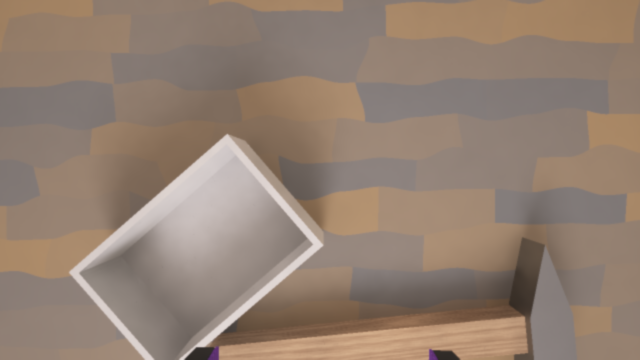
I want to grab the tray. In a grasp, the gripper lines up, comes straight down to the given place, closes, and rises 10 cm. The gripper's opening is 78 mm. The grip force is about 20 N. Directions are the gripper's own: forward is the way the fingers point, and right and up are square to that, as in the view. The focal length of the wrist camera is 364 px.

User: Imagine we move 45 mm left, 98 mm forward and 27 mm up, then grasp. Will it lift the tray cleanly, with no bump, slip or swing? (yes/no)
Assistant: no
